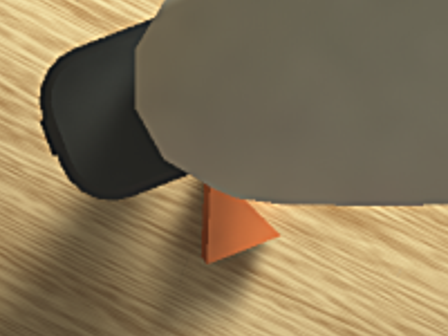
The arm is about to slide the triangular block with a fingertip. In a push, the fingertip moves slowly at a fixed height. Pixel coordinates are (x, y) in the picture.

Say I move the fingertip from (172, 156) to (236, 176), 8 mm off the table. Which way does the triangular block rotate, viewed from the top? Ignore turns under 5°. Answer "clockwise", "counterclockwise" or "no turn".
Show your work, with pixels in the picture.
In the picture, it goes mostly right.
The center of mass is at (229, 218).
The push's line passes above the center of mass.
Pushing right, above the center of mass, turns it clockwise.
Answer: clockwise
